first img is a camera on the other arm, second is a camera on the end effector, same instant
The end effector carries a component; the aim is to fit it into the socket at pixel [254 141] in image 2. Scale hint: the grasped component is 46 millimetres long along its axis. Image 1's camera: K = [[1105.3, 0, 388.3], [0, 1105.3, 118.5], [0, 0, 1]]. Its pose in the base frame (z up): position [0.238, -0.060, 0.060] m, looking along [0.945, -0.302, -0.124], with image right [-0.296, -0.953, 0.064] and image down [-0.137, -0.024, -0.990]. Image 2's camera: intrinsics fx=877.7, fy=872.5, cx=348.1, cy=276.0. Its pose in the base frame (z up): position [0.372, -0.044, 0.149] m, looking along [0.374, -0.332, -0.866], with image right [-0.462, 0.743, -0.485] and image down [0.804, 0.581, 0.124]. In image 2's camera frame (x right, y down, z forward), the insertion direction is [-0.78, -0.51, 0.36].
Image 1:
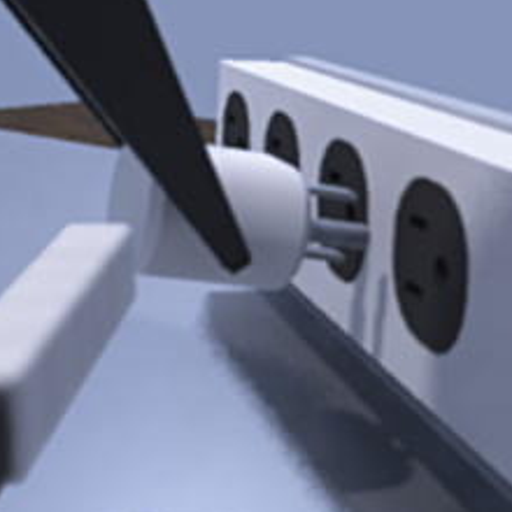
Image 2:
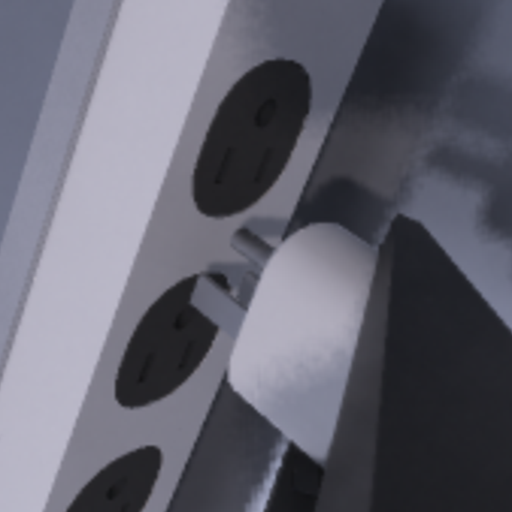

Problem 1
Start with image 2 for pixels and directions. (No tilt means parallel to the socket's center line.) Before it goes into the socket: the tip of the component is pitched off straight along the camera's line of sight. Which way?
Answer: Away from the lens
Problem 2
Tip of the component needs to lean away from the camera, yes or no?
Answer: No
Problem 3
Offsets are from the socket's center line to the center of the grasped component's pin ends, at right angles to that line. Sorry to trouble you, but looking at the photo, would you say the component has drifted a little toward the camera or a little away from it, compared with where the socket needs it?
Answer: away
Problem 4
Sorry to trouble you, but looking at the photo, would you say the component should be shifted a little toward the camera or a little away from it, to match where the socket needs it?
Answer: toward
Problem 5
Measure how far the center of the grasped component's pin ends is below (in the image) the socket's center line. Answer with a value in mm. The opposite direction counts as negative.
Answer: +22.7
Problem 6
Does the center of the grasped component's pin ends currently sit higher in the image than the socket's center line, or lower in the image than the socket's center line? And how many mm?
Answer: 22.7 mm lower
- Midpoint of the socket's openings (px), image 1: (427, 264)
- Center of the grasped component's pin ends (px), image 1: (354, 231)
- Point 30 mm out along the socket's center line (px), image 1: (267, 271)
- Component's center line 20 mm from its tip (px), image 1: (260, 218)
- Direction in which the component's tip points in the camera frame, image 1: [0.89, 0.17, 0.42]
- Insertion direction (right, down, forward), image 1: [0.92, 0.01, 0.38]
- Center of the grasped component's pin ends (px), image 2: (228, 263)
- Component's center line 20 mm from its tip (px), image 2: (296, 315)
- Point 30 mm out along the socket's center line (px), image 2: (379, 216)
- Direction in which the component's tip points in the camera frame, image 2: [-0.70, -0.50, 0.51]
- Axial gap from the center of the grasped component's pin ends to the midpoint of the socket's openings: 5.0 mm
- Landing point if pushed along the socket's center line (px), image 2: (210, 250)
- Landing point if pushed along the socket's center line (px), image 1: (378, 230)
